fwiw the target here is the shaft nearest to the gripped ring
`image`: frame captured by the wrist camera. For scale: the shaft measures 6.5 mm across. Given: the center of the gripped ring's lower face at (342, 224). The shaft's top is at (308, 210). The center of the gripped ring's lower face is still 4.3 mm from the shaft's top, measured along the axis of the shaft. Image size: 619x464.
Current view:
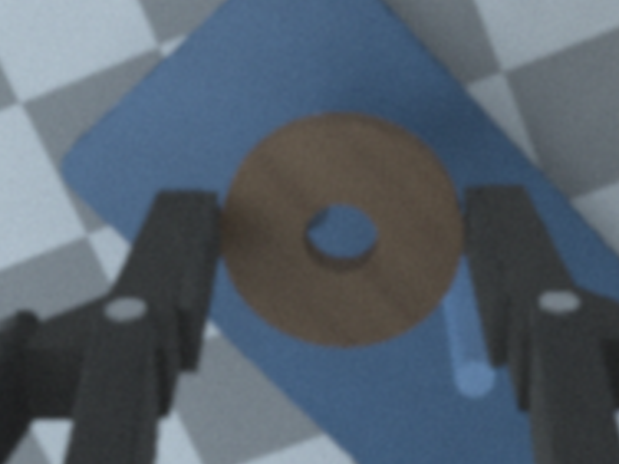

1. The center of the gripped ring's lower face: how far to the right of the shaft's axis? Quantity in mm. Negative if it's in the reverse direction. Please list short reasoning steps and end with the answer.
Leading end at (342, 224), shaft at (308, 210)
Gap along the axis ≈ 4.3 mm
Pushed straight on, it lands at (343, 214)
Its miss has a component of 34.8 px to the right
Scale that way ≈ 6.27 px/mm
Offset = 34.8 / 6.27 = 5.6 mm
So: 5.6
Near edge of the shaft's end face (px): (310, 191)
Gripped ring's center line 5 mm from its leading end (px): (340, 236)
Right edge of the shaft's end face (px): (328, 212)
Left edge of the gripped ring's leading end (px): (224, 211)
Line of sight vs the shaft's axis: 20°
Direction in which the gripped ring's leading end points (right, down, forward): [0.05, -0.33, 0.94]
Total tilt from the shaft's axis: 4°
